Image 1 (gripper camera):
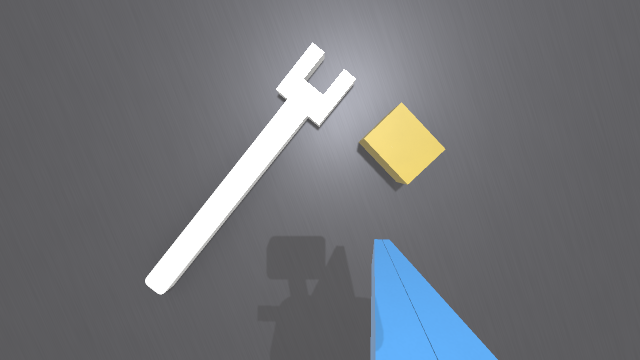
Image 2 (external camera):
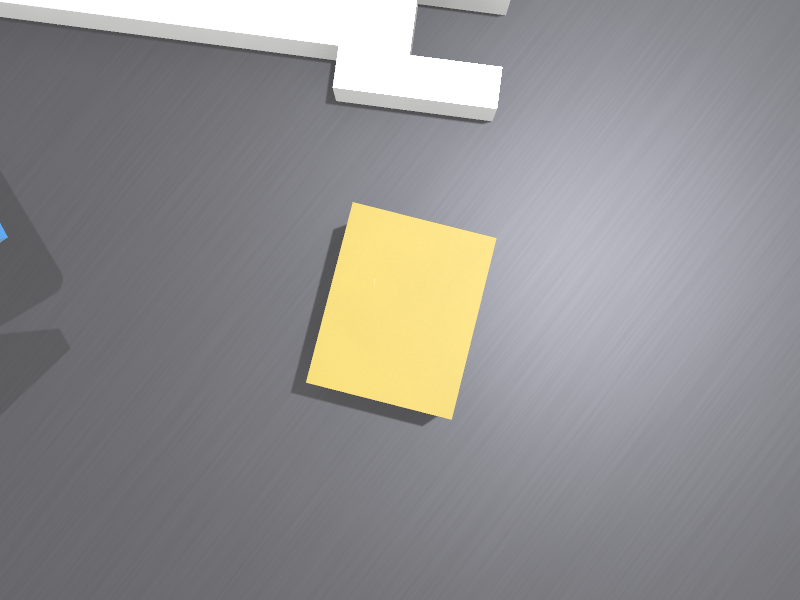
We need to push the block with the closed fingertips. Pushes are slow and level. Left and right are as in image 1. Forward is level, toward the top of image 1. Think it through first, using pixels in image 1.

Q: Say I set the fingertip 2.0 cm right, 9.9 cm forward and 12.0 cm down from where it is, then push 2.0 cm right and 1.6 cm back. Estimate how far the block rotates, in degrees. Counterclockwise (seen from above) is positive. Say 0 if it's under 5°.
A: Center of mass: (398, 145)
Path: (372, 102) to (393, 119)
Looking along the push, its line passes 1.6 cm left of the center of mass.
Pushing on the left turns it clockwise.
Answer: -16
